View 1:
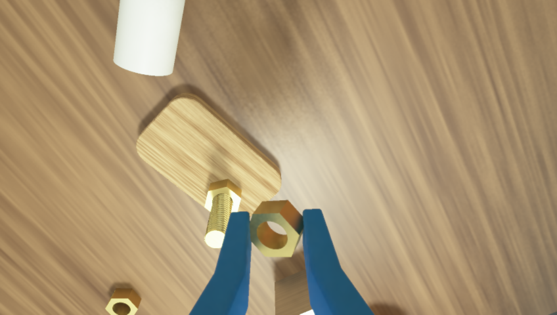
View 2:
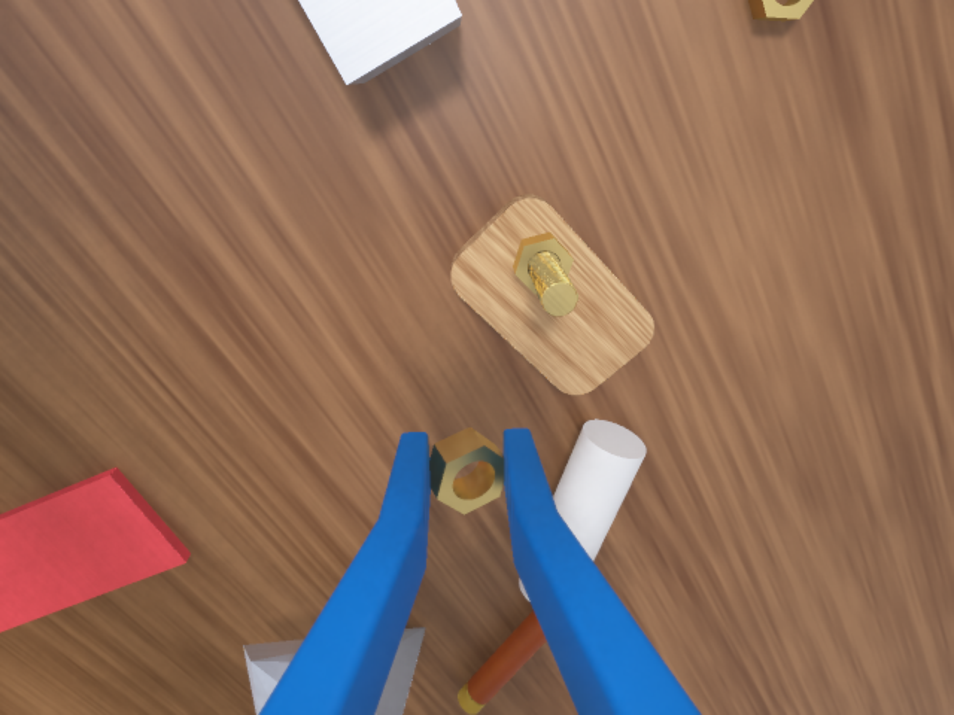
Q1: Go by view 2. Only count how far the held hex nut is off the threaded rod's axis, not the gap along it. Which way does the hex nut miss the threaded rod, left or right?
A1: left
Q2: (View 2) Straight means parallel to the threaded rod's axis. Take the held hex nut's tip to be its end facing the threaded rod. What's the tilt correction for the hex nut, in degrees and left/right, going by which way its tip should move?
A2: 21° right
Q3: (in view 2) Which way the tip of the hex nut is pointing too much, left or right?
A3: It points too much to the left.
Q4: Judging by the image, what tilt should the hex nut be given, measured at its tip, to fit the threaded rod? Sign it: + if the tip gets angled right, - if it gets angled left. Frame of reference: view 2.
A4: 21°
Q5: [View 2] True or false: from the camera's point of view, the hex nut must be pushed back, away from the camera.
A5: False
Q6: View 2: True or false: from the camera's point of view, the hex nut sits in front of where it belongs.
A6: False
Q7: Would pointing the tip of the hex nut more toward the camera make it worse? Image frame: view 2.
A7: Yes
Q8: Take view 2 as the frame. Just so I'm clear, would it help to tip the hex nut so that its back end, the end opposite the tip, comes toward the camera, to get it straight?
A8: Yes
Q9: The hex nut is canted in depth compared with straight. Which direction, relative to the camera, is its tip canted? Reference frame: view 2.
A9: Toward the camera
